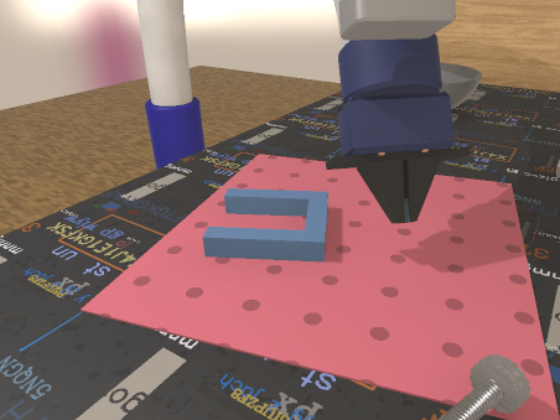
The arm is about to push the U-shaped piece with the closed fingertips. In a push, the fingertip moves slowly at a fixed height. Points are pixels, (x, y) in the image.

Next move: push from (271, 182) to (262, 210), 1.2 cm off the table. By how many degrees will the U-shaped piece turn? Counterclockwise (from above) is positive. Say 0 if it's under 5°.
17
